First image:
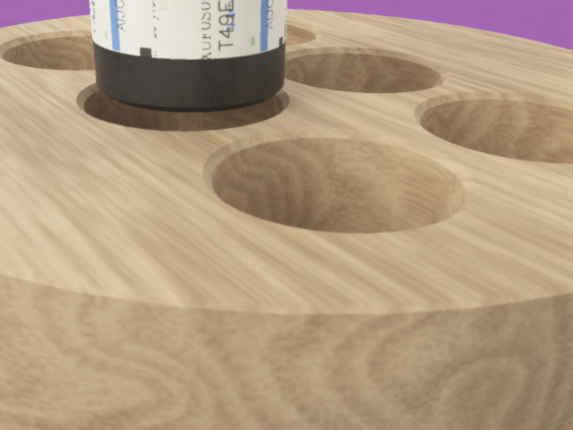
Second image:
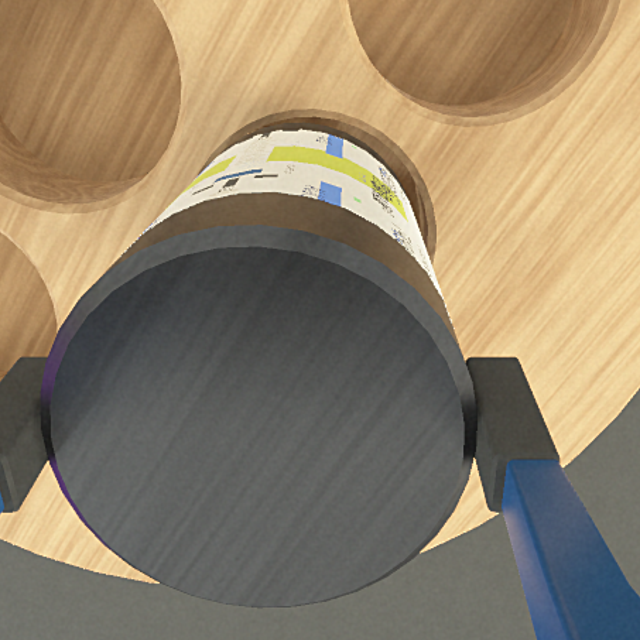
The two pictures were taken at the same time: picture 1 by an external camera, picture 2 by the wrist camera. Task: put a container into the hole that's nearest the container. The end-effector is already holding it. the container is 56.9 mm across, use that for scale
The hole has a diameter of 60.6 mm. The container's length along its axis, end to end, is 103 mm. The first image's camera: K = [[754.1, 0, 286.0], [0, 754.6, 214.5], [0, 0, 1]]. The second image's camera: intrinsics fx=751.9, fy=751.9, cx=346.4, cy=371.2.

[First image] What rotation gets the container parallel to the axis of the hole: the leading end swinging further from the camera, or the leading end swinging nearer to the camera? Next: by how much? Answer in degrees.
0 degrees
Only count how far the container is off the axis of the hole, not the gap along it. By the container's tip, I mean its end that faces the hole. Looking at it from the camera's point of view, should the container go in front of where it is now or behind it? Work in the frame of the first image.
front
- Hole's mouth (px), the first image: [184, 96]
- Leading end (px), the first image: [191, 86]
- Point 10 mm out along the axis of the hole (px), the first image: [184, 64]
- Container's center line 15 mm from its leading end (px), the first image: [190, 37]
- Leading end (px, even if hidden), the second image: [301, 239]
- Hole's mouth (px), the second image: [310, 241]
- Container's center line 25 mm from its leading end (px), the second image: [295, 268]
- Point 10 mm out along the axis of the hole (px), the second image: [308, 252]
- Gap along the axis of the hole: 2.9 mm
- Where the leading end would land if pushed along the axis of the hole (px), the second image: [302, 236]
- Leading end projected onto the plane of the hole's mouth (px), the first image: [191, 95]
